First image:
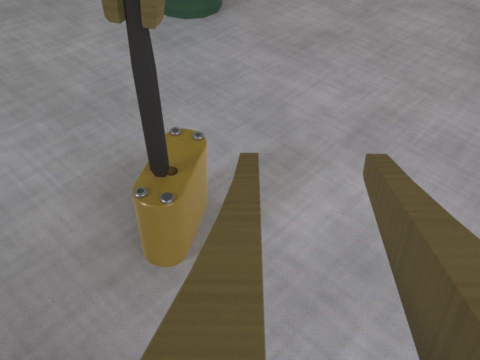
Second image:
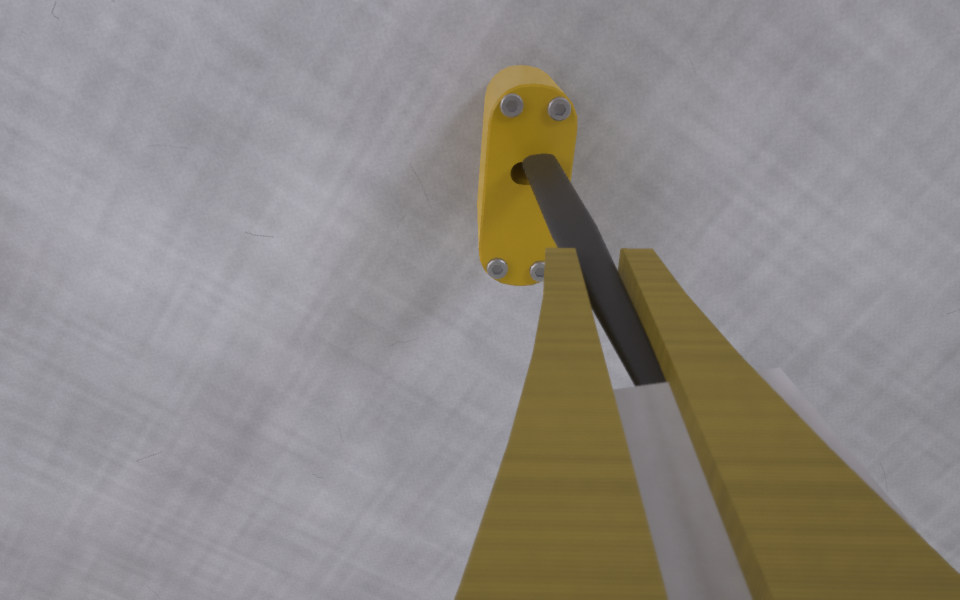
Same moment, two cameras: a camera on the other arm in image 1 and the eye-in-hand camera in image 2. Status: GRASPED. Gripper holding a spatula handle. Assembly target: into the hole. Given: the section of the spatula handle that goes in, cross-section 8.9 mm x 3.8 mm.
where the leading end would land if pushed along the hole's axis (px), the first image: (160, 175)
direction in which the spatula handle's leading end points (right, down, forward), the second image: [-0.06, -0.44, 0.89]
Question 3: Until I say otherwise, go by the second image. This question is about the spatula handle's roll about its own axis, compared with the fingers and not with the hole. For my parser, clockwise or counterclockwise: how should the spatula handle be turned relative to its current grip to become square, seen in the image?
clockwise
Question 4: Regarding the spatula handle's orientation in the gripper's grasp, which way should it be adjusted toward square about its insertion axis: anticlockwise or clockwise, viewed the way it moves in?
Clockwise
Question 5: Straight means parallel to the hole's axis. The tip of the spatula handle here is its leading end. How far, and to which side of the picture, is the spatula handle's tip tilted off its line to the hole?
3° to the left
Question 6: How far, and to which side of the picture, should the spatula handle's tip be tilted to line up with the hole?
3° to the right
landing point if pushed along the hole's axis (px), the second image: (537, 158)
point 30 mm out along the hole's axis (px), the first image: (160, 116)
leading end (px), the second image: (537, 158)
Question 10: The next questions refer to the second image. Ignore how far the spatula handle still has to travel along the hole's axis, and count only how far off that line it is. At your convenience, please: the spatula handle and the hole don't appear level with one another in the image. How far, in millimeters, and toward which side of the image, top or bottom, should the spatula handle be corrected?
Toward the bottom, 4 mm
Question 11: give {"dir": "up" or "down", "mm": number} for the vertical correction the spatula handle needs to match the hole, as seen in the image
{"dir": "down", "mm": 4}
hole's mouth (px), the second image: (531, 174)
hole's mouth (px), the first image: (166, 170)
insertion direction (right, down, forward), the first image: [-0.05, 0.70, 0.71]
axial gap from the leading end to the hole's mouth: 0 mm
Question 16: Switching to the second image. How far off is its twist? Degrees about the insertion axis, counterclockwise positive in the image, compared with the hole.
+11
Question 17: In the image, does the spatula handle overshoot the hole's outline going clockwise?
No.
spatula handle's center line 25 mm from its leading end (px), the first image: (153, 130)
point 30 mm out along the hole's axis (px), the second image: (542, 207)
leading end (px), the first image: (160, 175)
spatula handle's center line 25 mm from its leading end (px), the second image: (551, 187)
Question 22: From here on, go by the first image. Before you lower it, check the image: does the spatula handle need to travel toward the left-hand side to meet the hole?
No
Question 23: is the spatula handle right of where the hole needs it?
no
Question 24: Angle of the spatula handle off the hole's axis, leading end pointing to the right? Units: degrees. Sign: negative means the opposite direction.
2
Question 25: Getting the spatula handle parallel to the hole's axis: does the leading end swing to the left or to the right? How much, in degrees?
2° left
